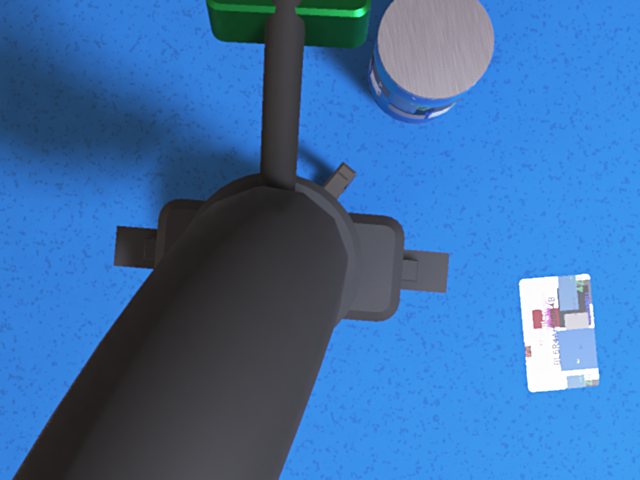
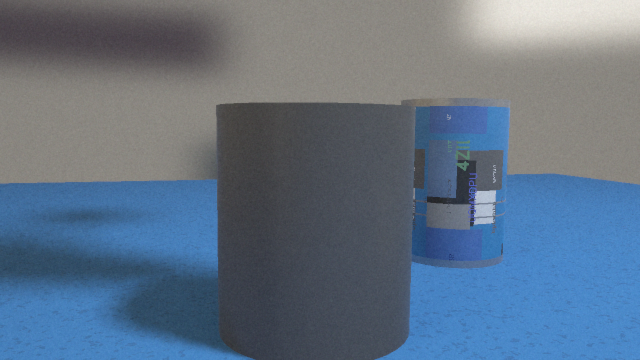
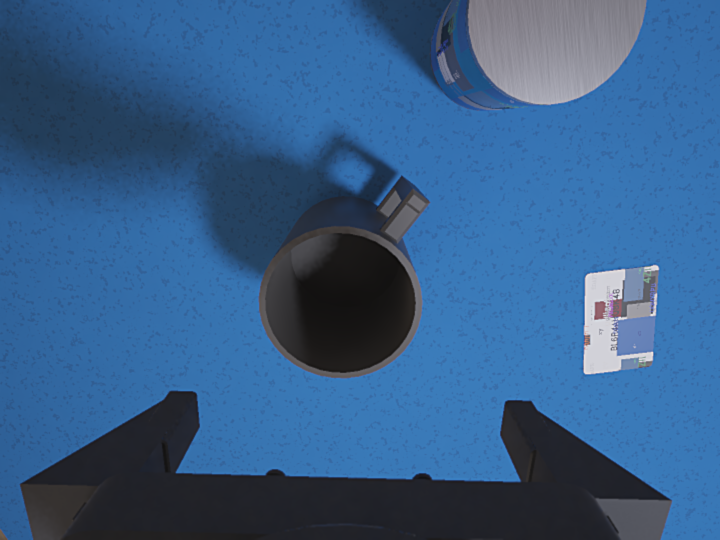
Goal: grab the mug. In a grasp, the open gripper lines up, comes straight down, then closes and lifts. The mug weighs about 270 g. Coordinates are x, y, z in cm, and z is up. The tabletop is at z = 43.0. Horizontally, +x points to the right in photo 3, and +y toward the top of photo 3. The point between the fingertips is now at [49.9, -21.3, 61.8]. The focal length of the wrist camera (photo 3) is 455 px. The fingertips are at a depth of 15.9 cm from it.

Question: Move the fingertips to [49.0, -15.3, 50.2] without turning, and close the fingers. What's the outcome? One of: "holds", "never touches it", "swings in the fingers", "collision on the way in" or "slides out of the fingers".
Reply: holds

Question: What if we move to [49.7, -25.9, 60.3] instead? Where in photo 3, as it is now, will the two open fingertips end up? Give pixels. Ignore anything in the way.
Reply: [218, 483] and [475, 489]
